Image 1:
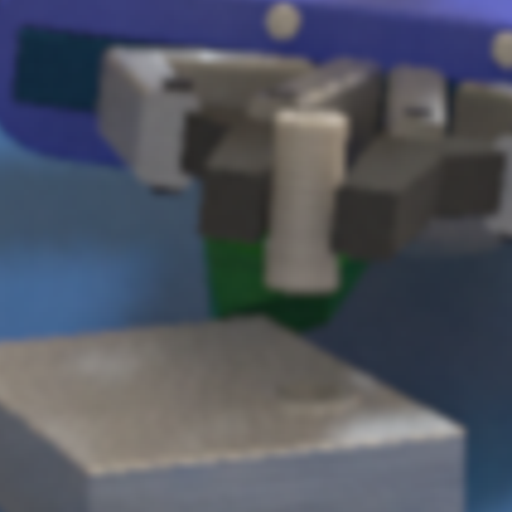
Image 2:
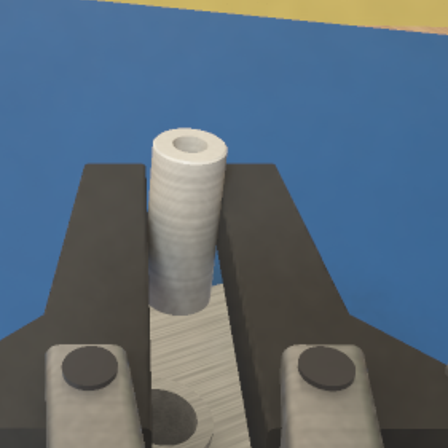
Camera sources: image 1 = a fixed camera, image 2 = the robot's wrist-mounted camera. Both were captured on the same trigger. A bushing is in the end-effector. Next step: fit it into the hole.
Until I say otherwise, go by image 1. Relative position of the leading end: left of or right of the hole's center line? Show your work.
Leading end at (300, 284), hole at (308, 392)
Gap along the axis ≈ 15.7 mm
Pushed straight in, it lands at (302, 401)
Its miss has a component of 6.6 px left
Scale that way ≈ 7.59 px/mm
Offset = 6.6 / 7.59 = 0.9 mm
So: Left

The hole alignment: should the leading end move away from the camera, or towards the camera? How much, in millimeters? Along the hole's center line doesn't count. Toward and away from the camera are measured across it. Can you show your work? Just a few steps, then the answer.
Image 1: leading end at (300, 284), hole at (308, 392)
Image 2: leading end at (176, 292), hole at (161, 416)
Let g be the gap along the axis, d the offset away from image 1's camera, and s the offset to the right in image 1
s ≈ -0.9 mm
In image 1 it looks 14.0 mm out along the axis: 0.97 g + 0.24 d = 14.0
In image 2 it looks 14.9 mm out along the axis: 0.72 g - 0.66 d - 0.22 s = 14.9
Solving: g = 15.7 mm, d = -5.1 mm
So: Away, 5.1 mm

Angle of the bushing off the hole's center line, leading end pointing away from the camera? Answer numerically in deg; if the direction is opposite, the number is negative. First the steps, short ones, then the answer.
If it were straight, the bushing would be seen about 78° from end-on
It's seen about 79° from end-on
Its top leans 79 - 78 = 1° away from the camera, so its leading end points towards the camera
So: -1
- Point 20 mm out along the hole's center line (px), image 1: (307, 243)
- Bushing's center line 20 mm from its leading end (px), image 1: (310, 130)
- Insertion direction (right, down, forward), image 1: [0.03, 0.97, 0.24]
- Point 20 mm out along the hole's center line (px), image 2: (183, 290)
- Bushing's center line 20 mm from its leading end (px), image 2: (189, 157)
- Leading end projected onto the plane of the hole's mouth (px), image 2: (160, 386)

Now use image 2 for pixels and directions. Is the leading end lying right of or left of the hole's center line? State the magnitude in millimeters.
Left, 0.8 mm

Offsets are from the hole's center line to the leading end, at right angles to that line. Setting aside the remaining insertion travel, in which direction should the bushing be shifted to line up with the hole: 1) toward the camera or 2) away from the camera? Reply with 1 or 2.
1
